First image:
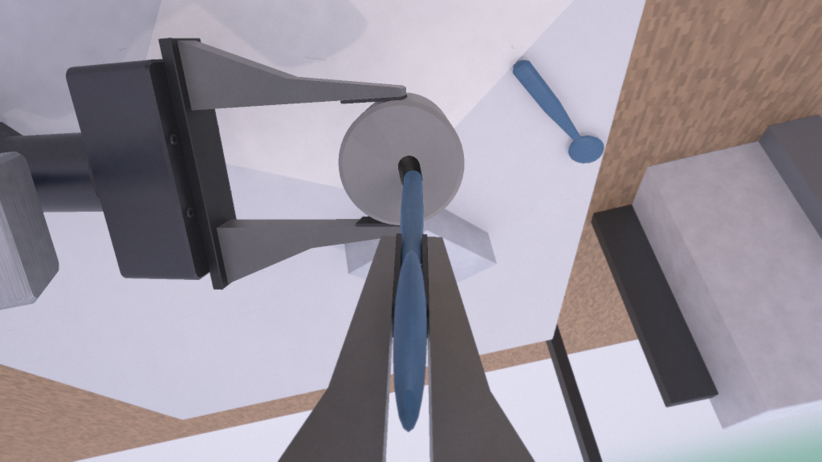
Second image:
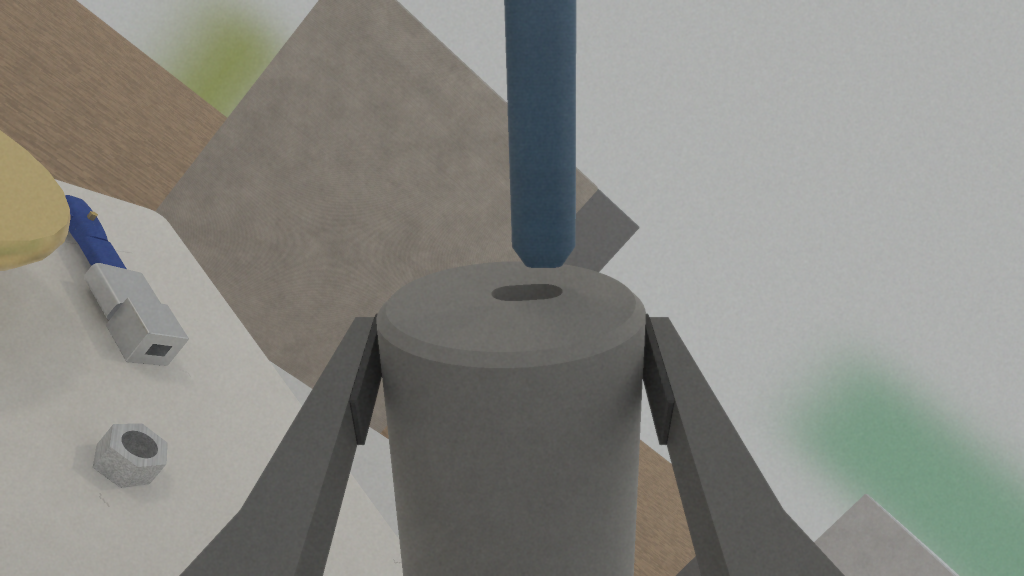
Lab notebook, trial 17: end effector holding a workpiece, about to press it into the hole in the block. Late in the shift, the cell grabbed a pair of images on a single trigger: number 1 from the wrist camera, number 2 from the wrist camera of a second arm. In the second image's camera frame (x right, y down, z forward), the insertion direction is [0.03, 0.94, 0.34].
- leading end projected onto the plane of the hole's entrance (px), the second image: (544, 290)
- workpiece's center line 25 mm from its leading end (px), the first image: (412, 198)
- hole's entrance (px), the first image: (410, 173)
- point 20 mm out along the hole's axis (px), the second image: (525, 196)
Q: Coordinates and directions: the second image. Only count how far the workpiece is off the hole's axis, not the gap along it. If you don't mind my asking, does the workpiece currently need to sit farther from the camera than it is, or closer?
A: closer
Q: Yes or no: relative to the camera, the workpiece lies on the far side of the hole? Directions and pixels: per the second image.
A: Yes
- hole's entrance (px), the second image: (526, 292)
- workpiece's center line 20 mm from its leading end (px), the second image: (542, 166)
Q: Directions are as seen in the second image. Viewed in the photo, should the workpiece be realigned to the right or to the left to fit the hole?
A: Left
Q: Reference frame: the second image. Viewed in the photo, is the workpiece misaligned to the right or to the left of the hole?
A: Right
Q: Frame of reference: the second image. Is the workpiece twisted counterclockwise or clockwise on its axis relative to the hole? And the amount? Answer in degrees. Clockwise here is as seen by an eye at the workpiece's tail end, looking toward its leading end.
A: clockwise, 12.2°
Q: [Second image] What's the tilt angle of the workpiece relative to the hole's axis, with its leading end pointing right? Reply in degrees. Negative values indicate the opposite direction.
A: +0.2
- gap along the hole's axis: 5.6 mm
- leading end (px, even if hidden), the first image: (412, 183)
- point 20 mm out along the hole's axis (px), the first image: (410, 182)
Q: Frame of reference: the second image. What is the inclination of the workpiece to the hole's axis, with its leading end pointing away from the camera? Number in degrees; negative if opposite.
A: +0.2
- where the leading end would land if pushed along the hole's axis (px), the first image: (412, 181)
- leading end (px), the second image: (543, 264)
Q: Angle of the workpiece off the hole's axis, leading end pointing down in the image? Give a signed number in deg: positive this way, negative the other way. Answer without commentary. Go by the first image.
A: +0.2
